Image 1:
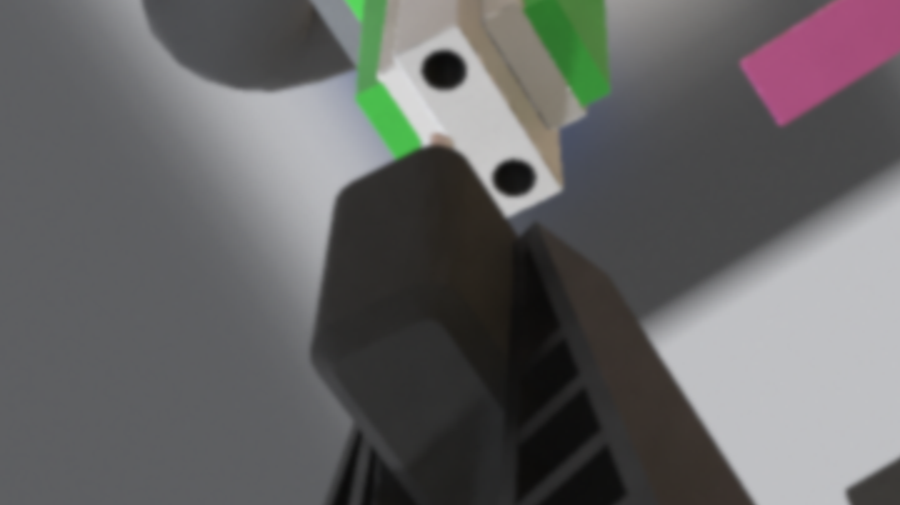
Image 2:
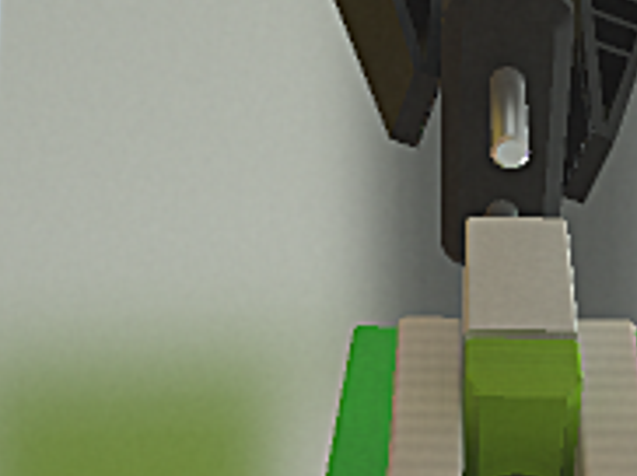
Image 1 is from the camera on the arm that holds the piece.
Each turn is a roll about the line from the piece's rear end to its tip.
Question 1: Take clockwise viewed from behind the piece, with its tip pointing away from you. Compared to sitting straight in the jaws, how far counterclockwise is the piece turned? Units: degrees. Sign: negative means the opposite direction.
-20
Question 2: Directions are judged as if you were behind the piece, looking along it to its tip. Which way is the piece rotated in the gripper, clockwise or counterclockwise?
Clockwise
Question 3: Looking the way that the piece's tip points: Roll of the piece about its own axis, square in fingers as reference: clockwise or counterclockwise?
Clockwise
